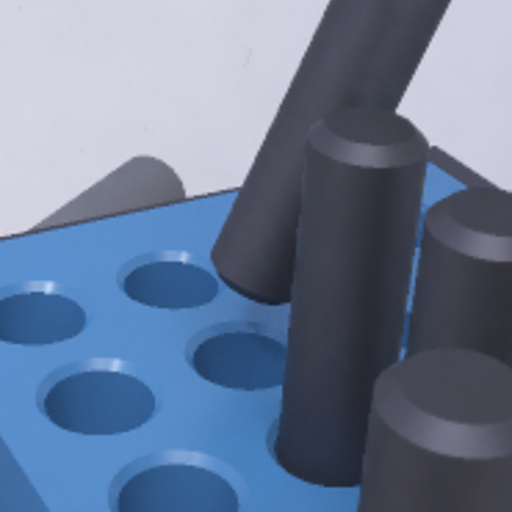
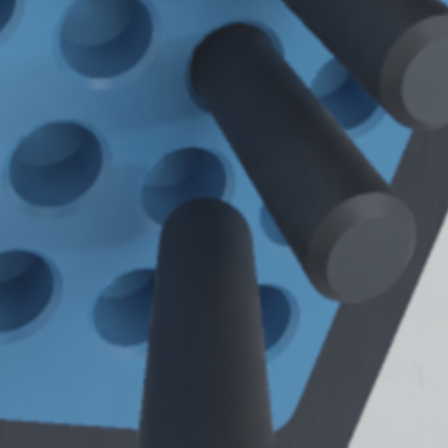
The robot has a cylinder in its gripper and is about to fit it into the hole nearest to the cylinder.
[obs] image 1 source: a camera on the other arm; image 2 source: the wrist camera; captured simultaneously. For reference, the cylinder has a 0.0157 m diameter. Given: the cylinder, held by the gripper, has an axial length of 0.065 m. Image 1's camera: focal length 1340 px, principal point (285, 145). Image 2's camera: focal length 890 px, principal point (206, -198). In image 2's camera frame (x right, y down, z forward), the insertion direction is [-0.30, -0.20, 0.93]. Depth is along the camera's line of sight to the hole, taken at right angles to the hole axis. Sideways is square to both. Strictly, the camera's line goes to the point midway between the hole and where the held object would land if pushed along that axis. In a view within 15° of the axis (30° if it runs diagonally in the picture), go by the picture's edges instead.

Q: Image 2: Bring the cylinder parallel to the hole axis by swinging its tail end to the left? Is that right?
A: No

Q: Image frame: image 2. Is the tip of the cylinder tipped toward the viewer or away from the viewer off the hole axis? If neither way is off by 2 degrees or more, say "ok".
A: Away
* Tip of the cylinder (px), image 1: (251, 284)
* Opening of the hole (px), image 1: (244, 354)
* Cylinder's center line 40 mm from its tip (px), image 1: (364, 53)
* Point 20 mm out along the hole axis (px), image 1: (253, 244)
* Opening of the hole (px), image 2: (186, 192)
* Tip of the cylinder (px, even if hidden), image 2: (206, 238)
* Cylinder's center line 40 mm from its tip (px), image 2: (206, 398)
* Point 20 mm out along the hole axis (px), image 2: (221, 267)
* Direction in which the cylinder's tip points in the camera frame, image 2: [0.00, 0.00, 1.00]
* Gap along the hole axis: 12.8 mm
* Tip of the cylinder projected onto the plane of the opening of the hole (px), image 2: (184, 192)
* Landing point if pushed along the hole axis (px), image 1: (246, 353)
